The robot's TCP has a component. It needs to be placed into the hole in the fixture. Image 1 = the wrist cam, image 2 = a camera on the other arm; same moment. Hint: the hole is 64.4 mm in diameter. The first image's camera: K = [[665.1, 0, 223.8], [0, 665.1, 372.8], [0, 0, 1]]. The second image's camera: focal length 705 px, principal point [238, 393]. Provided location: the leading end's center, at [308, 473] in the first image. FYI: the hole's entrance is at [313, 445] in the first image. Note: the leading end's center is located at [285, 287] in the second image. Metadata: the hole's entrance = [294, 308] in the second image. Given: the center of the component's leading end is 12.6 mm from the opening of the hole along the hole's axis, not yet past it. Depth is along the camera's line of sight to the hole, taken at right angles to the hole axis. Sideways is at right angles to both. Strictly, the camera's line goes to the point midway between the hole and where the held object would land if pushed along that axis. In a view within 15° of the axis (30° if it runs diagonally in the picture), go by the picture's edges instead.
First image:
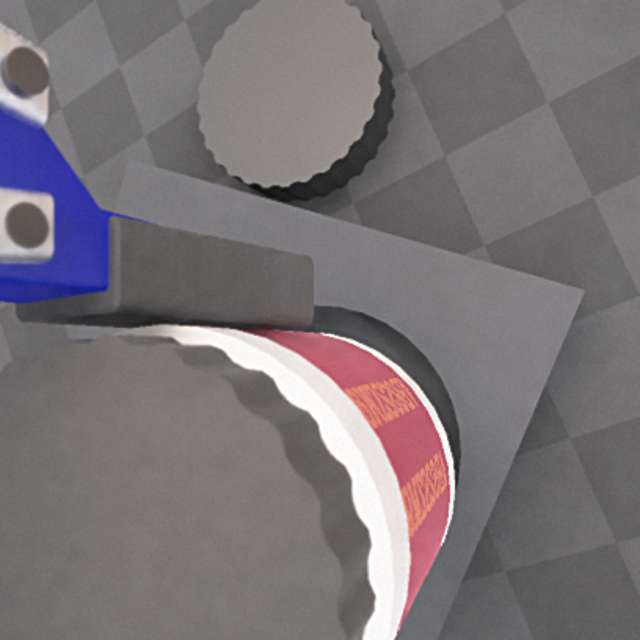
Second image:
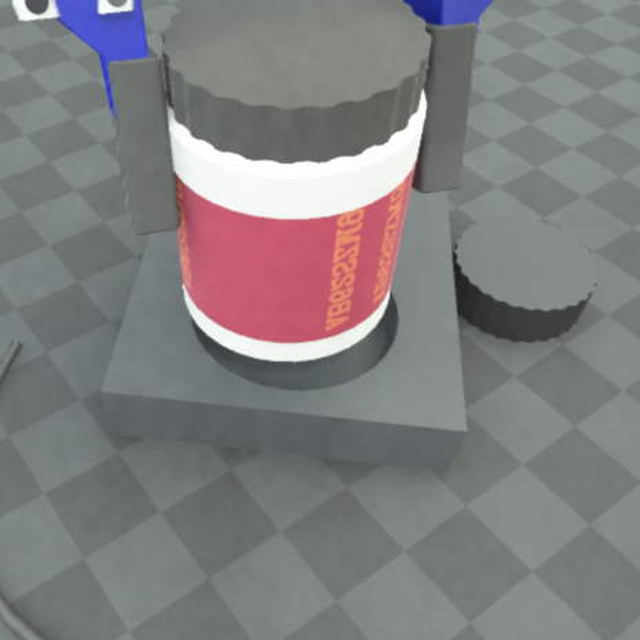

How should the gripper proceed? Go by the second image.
Swing the component's tail end 2 deg to the right, pivoting on its leading end. Move the component 3 mm to the right and 4 mm further from the camera. Then guide it straight in.

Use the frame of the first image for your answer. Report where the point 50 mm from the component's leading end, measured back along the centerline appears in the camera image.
[197, 533]

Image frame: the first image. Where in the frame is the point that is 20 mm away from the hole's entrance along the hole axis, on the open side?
[282, 454]

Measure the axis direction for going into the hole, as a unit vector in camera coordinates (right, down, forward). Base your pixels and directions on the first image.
[0.43, 0.00, 0.90]

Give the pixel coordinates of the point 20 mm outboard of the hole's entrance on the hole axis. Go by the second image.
[299, 259]

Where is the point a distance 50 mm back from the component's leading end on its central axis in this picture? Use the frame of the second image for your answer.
[291, 134]

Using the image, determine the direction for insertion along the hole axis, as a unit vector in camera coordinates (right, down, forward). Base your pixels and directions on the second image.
[-0.01, 0.61, 0.79]

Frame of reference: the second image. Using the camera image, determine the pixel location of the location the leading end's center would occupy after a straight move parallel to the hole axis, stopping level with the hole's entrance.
[282, 317]

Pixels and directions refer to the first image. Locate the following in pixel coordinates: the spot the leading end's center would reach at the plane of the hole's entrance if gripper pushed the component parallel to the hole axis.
[326, 465]

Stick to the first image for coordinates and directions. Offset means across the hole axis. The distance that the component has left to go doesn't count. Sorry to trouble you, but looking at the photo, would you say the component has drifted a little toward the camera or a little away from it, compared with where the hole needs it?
toward

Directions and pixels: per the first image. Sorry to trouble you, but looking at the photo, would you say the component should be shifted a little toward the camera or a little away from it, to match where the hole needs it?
away
